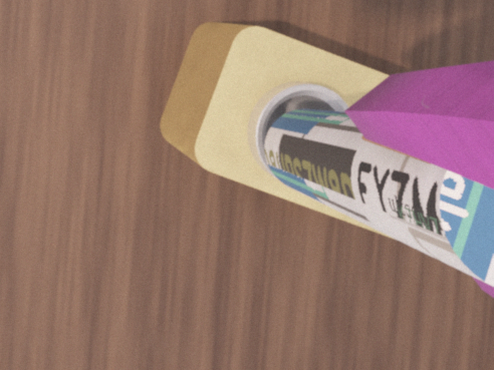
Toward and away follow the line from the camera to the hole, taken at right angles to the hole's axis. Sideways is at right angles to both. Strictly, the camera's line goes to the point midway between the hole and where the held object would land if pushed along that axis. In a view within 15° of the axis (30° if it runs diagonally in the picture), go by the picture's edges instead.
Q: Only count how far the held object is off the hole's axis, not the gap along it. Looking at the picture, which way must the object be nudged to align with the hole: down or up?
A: Up
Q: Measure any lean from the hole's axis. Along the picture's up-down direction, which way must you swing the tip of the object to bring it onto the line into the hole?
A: Upward
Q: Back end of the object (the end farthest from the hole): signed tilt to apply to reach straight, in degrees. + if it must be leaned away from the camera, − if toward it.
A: 12.1°
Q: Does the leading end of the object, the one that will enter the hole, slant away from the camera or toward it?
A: away
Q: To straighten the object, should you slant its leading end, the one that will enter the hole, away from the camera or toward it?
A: toward
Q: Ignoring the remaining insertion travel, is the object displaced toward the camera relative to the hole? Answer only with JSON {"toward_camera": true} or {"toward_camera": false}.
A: {"toward_camera": true}
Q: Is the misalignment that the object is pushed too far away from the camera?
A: No
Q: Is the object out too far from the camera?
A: No
